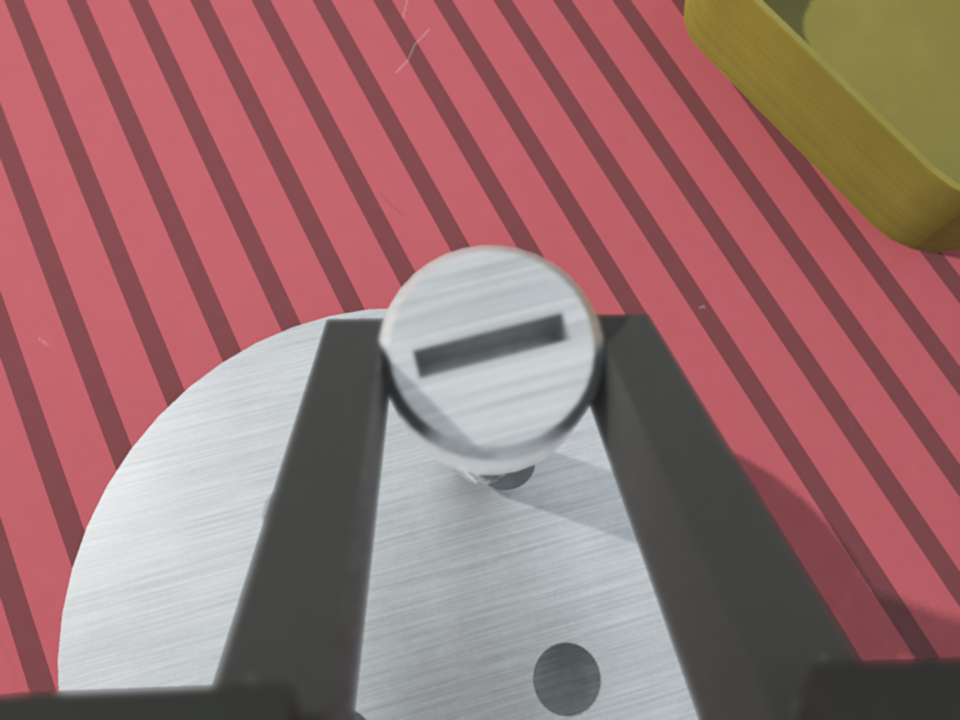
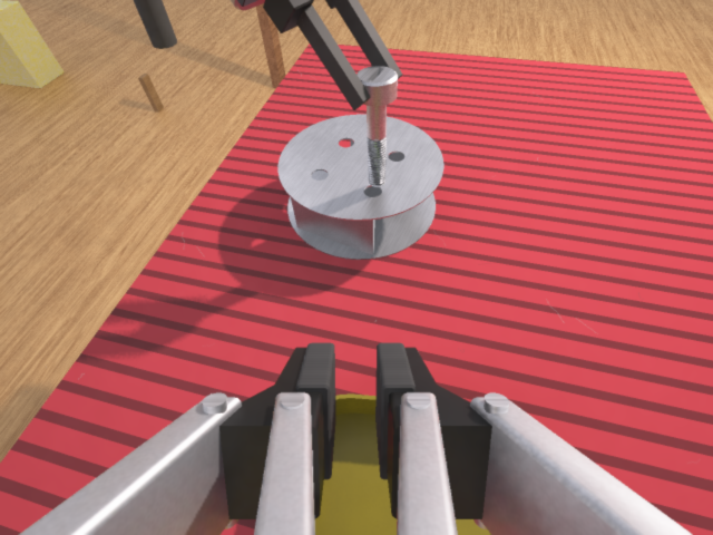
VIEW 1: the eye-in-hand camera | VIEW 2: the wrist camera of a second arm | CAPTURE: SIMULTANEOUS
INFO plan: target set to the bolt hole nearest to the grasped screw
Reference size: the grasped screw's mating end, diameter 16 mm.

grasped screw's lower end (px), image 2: (377, 181)
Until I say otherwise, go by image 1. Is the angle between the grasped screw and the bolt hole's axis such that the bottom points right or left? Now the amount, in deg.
right, 1°
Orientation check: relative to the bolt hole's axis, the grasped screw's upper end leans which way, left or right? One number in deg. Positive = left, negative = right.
1
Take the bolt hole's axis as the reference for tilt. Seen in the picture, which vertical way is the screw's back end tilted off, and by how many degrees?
Down, 3°
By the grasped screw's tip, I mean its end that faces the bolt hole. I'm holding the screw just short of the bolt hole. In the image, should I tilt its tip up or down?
Down
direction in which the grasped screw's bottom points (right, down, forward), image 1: [-0.01, 0.26, 0.96]
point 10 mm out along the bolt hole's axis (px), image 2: (373, 182)
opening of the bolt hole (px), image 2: (372, 191)
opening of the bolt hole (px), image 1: (504, 458)
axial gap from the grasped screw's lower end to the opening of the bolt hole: 6.8 mm
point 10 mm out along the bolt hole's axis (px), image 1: (507, 450)
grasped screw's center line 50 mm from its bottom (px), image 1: (486, 413)
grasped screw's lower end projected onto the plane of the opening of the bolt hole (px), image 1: (481, 459)
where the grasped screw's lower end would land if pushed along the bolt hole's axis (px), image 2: (376, 187)
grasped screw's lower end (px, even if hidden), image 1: (482, 454)
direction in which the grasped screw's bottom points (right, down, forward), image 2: [0.05, 0.64, 0.77]
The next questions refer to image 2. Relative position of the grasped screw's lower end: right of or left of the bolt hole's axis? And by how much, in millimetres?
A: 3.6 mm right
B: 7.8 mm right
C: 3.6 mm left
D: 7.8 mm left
A
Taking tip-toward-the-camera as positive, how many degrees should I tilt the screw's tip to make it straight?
-3 degrees
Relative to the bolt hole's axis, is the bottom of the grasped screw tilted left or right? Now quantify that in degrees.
right, 1°
